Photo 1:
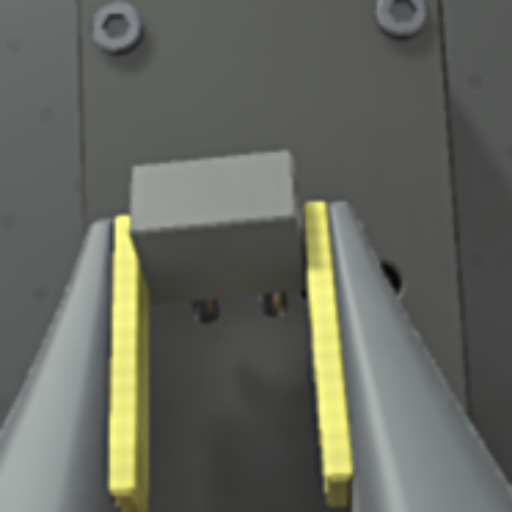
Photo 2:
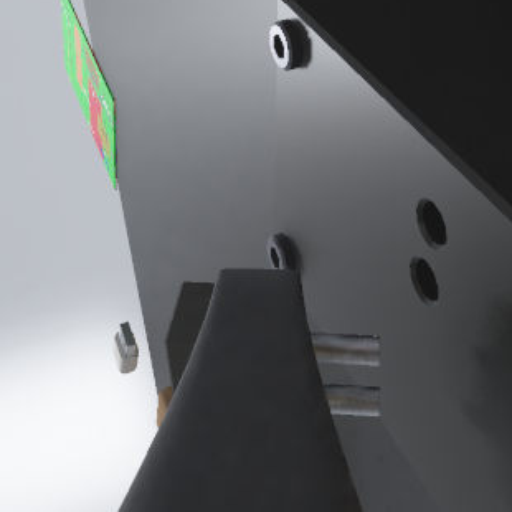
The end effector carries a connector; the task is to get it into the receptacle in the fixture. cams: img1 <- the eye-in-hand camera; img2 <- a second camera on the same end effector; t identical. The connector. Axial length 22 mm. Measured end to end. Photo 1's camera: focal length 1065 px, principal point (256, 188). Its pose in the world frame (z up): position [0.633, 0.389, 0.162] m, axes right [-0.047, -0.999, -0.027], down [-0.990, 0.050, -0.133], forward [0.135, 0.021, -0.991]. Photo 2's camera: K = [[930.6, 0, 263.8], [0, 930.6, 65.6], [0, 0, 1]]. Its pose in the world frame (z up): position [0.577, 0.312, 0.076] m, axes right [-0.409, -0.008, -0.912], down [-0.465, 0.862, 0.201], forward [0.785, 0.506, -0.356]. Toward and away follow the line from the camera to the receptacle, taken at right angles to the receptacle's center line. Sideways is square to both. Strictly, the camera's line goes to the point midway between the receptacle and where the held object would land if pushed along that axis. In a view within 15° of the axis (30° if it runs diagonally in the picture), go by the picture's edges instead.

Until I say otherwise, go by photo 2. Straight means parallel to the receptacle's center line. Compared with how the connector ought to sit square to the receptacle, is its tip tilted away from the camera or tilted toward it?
Toward it
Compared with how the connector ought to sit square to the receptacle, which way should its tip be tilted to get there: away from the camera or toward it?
Away from the camera
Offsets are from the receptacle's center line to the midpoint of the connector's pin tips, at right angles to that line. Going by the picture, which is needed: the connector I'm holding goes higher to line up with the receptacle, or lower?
higher
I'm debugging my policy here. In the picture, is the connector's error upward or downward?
Downward
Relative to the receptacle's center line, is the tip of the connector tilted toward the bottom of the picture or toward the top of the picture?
Down
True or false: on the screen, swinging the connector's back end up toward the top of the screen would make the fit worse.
True
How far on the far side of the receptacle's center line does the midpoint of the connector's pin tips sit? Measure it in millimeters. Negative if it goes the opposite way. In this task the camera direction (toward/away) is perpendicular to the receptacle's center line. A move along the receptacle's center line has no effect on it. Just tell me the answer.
8.9
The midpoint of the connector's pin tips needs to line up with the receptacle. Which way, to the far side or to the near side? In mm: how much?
8.9 mm to the near side
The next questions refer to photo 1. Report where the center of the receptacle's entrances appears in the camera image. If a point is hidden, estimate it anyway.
(350, 284)
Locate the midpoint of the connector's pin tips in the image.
(240, 309)
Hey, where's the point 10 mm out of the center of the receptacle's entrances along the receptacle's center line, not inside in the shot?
(356, 280)
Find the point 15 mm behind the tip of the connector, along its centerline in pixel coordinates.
(222, 233)
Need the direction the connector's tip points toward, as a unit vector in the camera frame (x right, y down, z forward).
[0.12, 0.63, 0.77]
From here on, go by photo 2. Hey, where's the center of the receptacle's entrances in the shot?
(427, 253)
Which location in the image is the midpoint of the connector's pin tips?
(379, 376)
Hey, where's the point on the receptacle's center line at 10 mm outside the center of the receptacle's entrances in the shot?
(345, 279)
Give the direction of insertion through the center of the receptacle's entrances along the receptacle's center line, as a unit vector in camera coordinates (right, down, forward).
[0.91, -0.20, 0.36]
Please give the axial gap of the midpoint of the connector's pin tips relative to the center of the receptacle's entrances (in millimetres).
6.3
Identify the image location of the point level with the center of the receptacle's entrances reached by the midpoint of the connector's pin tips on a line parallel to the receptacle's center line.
(428, 358)
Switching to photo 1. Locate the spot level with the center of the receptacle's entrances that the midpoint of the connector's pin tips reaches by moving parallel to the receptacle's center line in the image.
(242, 310)
